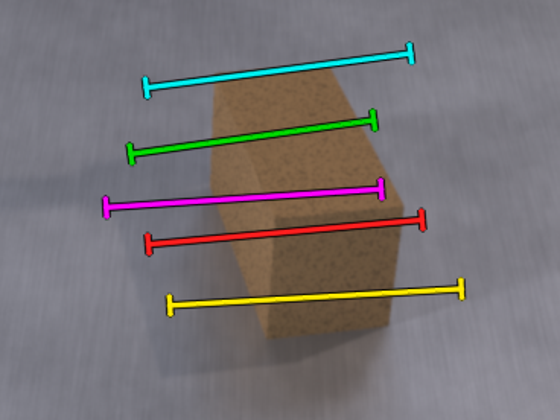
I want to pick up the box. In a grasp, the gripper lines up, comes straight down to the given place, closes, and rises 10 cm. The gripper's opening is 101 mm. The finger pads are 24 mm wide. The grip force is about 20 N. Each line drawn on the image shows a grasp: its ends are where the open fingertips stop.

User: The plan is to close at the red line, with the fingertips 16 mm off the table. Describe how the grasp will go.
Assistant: It's held firmly, and lifts cleanly.
